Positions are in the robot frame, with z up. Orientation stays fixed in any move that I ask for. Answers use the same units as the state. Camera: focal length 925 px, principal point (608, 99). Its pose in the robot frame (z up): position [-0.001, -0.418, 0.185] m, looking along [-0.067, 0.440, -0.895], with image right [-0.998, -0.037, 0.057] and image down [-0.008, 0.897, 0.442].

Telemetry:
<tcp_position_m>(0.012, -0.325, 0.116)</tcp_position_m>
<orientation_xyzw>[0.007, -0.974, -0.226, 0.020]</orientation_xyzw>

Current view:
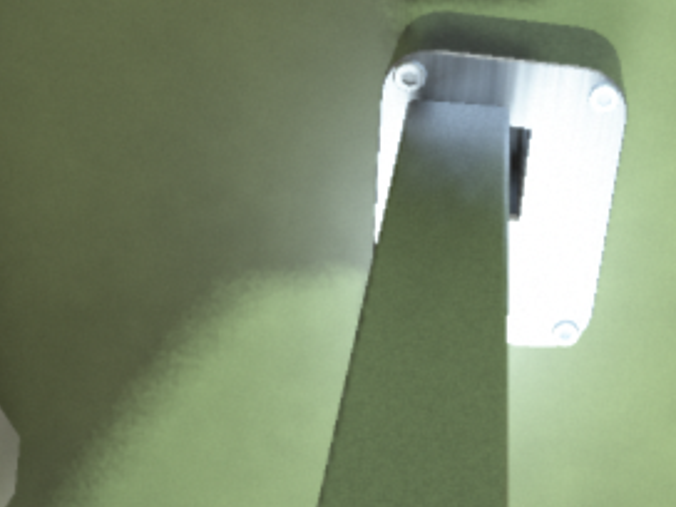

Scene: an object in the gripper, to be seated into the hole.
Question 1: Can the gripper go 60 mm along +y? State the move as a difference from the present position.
(0.000, 0.060, 0.000)
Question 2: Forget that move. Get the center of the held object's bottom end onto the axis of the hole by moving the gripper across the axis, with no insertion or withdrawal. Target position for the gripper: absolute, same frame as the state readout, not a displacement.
(0.009, -0.319, 0.116)
